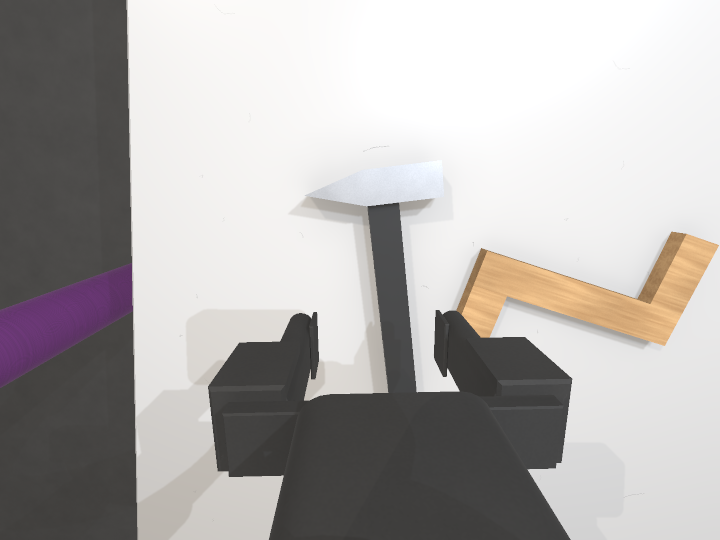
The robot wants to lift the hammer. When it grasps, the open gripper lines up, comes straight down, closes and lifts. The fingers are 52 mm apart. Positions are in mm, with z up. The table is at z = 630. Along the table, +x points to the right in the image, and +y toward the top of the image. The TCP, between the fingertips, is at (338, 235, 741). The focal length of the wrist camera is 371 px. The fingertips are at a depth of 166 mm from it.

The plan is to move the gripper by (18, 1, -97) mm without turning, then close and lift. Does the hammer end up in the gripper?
Yes.
